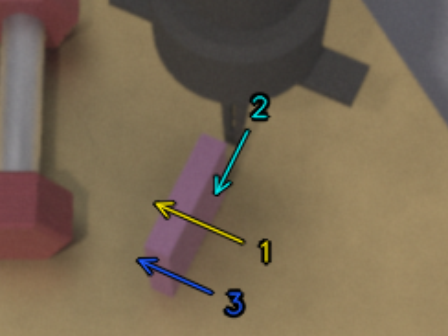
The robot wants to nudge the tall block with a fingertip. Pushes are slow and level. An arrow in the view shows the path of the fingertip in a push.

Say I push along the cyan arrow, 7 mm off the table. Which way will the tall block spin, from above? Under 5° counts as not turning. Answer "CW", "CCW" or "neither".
neither
